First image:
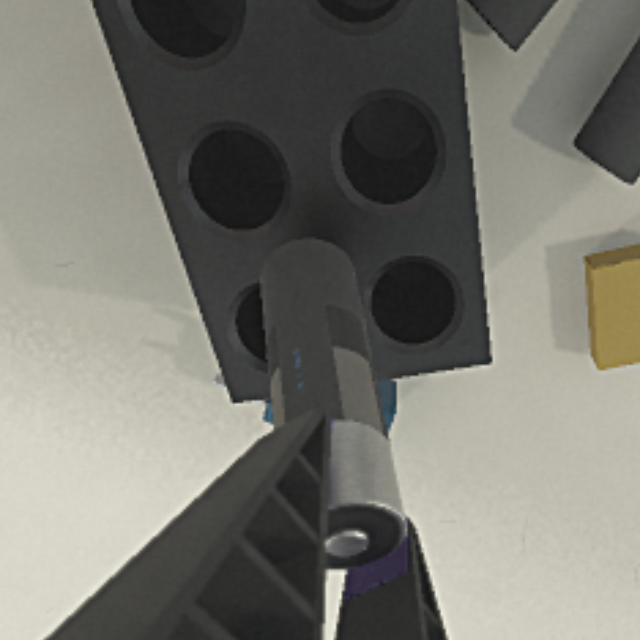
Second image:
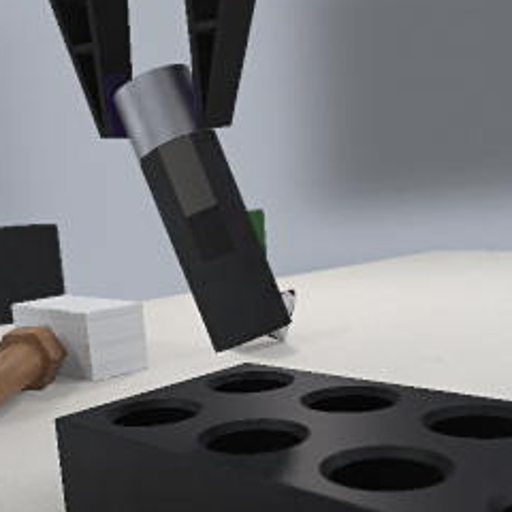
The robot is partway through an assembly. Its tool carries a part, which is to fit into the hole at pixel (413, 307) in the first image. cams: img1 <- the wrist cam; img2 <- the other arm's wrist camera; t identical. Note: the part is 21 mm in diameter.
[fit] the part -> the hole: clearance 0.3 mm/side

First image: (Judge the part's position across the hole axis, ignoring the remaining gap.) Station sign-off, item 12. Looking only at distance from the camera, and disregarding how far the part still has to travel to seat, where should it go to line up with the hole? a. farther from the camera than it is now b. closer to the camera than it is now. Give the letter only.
a
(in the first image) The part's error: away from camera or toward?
Toward the camera.
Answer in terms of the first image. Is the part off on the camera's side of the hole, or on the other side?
the camera's side
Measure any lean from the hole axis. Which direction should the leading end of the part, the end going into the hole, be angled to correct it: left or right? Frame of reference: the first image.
right
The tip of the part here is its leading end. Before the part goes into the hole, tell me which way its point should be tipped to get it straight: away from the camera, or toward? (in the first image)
Away
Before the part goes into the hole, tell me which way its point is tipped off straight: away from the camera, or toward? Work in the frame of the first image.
Toward
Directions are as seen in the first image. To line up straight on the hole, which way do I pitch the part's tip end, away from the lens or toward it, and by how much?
Away from the lens, 17°
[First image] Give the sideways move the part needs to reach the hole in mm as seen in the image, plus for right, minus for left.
+25 mm
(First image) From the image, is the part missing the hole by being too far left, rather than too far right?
Yes
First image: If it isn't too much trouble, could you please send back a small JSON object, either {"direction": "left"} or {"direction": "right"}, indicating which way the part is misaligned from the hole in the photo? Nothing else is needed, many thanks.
{"direction": "left"}
